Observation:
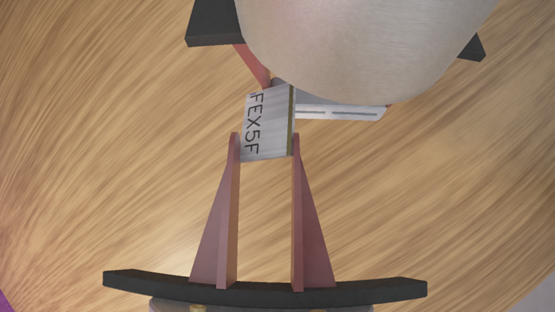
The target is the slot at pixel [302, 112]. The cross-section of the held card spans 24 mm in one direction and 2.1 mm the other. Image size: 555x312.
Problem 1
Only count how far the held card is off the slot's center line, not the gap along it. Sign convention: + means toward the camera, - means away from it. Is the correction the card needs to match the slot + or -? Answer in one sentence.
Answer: The correction is -.
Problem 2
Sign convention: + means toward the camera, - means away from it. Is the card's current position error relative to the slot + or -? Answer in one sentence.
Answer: The error is +.
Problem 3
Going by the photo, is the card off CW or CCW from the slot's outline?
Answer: It's off 30° CCW.
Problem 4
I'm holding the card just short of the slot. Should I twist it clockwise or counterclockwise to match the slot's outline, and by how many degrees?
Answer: Clockwise, 30 degrees.
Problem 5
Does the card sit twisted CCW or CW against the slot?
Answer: It sits twisted 30° CCW.
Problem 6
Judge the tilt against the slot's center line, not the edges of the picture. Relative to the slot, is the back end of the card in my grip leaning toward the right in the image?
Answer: No
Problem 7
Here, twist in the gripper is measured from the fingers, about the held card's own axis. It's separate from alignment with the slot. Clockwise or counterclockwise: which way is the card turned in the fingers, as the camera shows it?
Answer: counterclockwise
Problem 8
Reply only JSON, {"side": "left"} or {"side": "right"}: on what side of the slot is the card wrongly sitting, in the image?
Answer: {"side": "left"}
